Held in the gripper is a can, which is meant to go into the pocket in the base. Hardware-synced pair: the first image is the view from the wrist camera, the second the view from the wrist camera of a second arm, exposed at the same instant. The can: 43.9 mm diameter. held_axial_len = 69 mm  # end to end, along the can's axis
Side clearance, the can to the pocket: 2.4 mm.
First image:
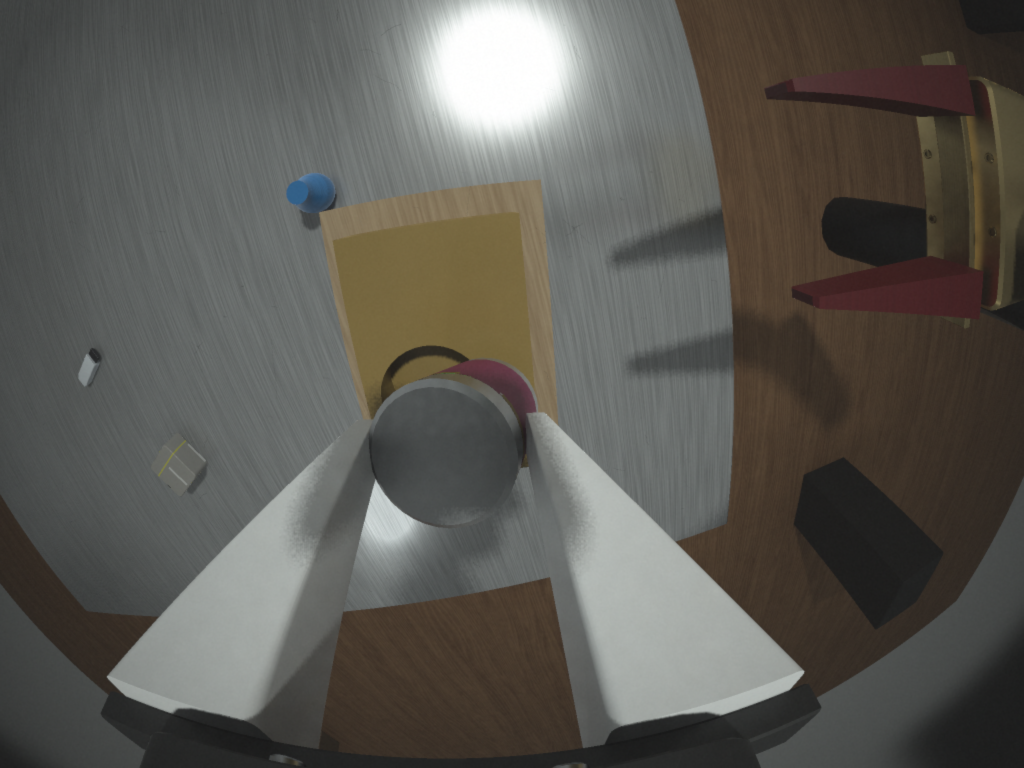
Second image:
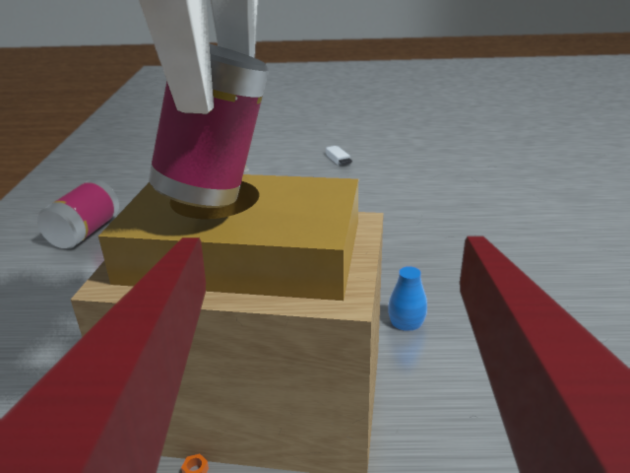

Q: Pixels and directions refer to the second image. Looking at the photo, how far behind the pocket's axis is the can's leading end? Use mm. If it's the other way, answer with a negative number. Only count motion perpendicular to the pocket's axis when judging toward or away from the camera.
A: -21.6

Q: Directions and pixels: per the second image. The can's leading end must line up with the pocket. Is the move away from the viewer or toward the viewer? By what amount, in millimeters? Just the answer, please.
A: 21.6 mm away

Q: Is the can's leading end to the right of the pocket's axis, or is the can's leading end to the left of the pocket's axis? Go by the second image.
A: Left

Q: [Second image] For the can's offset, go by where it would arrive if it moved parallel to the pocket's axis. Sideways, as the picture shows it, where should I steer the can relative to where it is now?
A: Further right

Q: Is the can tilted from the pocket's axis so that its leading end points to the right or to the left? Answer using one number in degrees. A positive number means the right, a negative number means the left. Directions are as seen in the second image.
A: -19

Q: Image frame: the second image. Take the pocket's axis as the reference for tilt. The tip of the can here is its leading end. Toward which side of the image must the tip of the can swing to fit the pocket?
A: Right

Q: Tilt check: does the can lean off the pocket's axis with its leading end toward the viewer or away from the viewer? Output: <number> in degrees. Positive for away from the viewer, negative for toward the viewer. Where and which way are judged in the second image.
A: -5

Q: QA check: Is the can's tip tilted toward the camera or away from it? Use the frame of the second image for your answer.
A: The tip is tilted 5° toward the camera.
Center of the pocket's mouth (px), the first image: (433, 396)
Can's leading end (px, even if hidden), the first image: (486, 409)
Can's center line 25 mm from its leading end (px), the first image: (473, 422)
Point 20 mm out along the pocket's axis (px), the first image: (429, 416)
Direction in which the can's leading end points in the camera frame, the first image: [0.14, -0.16, 0.98]
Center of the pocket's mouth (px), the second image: (215, 197)
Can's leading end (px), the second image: (193, 191)
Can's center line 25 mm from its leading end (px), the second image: (203, 143)
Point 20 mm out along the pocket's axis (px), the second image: (210, 163)
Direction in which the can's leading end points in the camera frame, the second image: [-0.28, 0.89, 0.36]
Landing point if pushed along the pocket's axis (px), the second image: (197, 218)
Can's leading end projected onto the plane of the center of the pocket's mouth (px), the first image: (485, 393)

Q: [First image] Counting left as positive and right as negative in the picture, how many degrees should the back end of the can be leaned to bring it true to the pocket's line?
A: -14°

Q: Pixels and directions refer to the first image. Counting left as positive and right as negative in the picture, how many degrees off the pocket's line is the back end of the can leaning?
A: 14°

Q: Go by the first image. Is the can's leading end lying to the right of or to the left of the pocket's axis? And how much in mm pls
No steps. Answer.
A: 23.9 mm right

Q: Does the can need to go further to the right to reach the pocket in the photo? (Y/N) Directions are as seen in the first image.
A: N
